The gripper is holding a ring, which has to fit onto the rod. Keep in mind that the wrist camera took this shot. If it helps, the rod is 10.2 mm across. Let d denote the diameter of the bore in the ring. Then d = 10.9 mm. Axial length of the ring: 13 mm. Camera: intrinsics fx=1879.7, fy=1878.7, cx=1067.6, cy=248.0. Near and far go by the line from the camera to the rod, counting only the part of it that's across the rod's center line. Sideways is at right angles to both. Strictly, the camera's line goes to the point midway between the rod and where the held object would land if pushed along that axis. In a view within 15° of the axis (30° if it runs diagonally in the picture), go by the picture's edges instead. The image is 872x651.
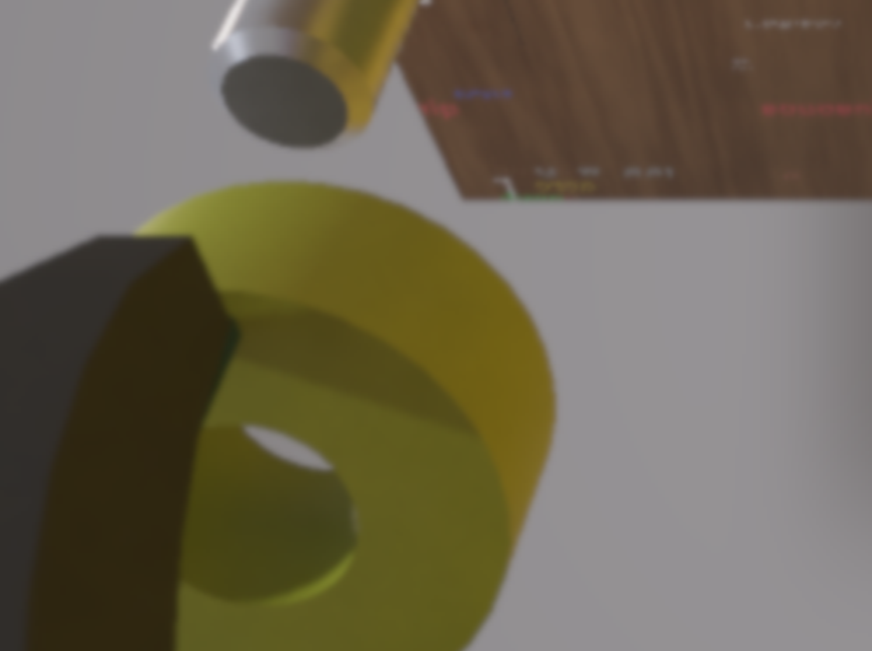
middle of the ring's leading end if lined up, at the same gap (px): [173, 343]
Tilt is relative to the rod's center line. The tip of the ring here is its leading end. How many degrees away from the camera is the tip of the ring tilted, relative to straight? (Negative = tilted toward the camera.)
17°
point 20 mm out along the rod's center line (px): [177, 333]
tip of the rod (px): [285, 102]
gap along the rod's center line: 21 mm
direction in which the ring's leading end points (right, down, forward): [-0.06, -0.44, 0.90]
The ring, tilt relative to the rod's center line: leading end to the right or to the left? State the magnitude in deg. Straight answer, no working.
6° right
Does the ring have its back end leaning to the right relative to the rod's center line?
no
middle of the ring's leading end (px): [323, 387]
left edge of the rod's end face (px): [222, 78]
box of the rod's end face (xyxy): [221, 54, 348, 148]
